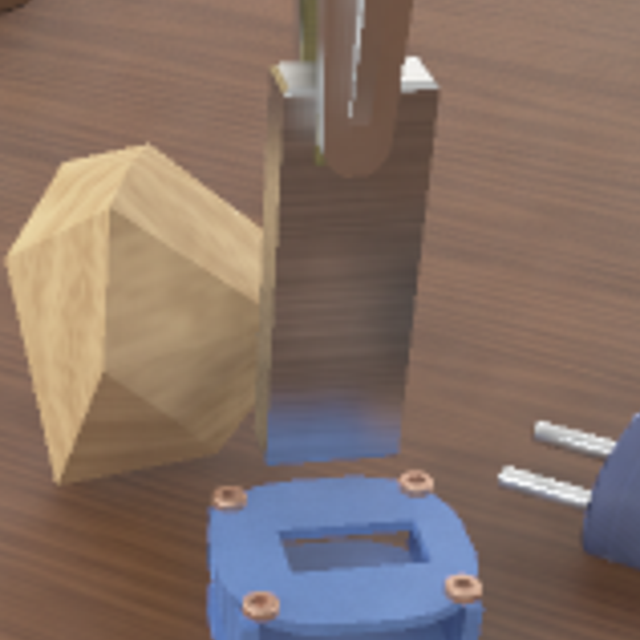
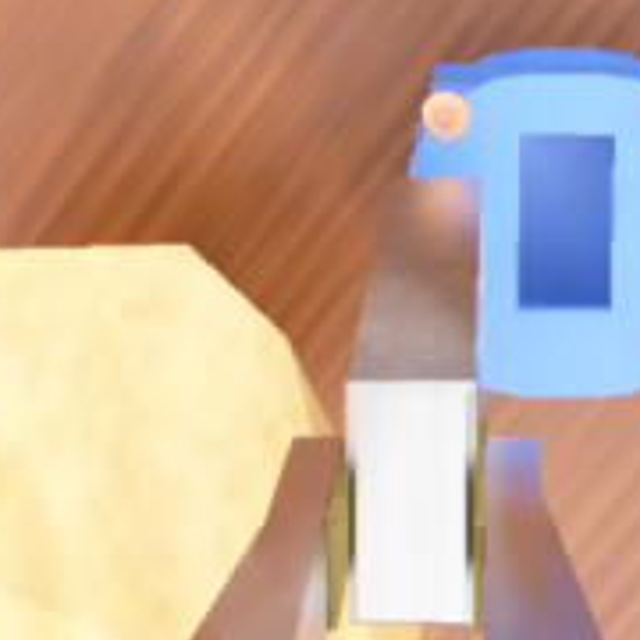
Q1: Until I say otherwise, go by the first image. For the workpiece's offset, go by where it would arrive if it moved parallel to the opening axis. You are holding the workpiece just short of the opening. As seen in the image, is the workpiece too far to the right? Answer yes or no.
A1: No
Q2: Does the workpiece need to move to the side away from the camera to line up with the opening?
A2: No
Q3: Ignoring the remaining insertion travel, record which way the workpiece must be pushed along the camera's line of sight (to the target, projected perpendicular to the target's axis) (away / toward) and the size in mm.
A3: Toward, 16 mm
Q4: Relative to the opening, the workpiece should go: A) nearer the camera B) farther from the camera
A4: A
